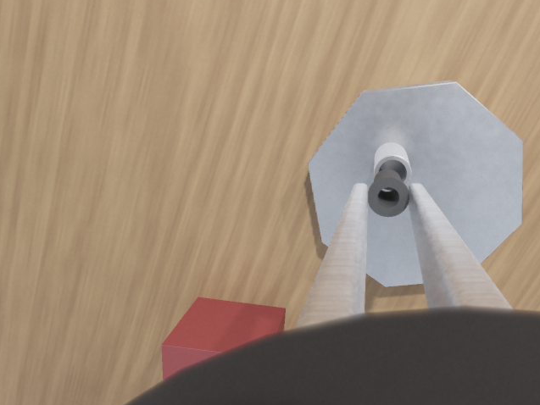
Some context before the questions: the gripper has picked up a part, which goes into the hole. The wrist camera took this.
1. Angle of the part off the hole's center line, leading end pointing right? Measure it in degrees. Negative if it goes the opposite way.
0
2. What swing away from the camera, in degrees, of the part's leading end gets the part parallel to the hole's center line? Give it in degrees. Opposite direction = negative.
0
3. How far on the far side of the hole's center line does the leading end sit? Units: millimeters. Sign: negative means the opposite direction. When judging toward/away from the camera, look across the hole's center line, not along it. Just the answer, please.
3.1
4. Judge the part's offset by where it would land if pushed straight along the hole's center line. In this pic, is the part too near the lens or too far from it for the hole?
Too far
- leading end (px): x=387, y=182
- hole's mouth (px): x=392, y=173
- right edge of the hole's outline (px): x=406, y=172
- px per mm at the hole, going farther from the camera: 2.2
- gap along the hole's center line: 2.3 mm
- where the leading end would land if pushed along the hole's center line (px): x=387, y=180
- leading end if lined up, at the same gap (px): x=392, y=175
